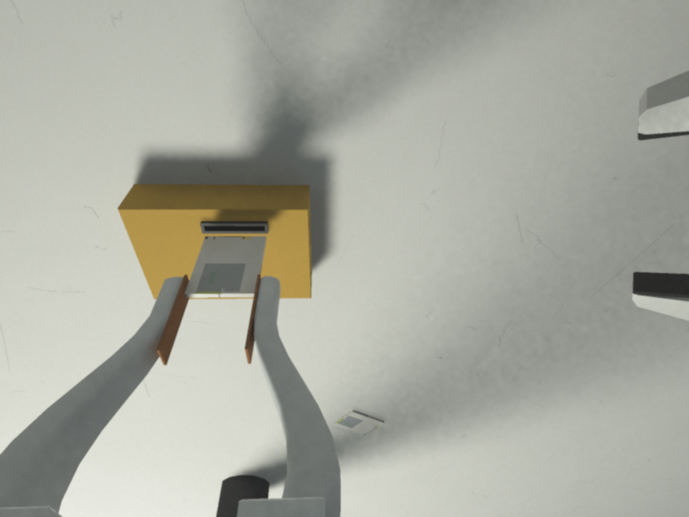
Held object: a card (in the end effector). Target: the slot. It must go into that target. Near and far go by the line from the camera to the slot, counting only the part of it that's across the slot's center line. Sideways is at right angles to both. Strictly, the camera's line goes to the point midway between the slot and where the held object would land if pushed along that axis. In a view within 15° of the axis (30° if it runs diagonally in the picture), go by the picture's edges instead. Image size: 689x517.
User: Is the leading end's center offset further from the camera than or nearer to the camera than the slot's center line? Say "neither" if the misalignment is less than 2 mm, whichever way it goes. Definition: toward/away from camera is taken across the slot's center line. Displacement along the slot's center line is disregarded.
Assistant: neither
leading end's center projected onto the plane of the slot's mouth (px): (238, 230)
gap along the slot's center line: 5 mm
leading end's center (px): (236, 237)
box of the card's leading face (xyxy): [205, 235, 266, 239]
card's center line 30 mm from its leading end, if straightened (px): (222, 291)
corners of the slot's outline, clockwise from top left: (203, 225), (264, 226), (265, 231), (204, 231)
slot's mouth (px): (234, 228)
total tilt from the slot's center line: 0°
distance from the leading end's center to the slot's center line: 2 mm
